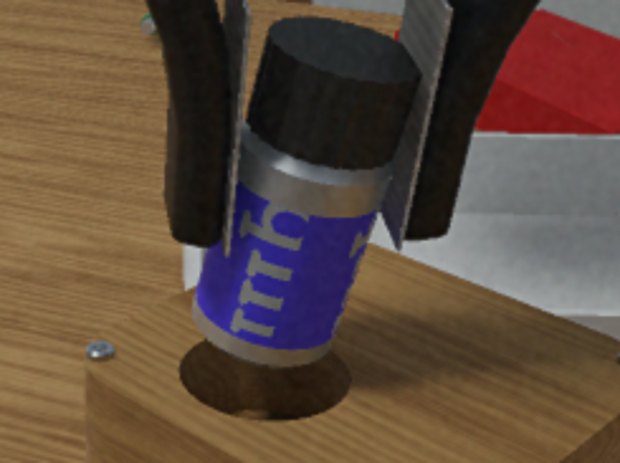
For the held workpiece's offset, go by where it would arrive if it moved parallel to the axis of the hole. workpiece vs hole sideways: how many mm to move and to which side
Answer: 1 mm, right
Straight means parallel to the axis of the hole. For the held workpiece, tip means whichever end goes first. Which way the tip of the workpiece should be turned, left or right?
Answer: It should be turned to the right.
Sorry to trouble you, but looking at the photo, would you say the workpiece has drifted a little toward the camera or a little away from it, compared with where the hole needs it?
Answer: away
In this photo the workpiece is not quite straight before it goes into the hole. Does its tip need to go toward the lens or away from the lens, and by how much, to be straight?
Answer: Toward the lens, 2.4°
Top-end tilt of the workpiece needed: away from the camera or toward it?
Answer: The top end needs tilting 2.4° away from the camera.
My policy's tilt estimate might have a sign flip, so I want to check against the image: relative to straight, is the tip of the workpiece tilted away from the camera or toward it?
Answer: The tip is tilted away from the camera.
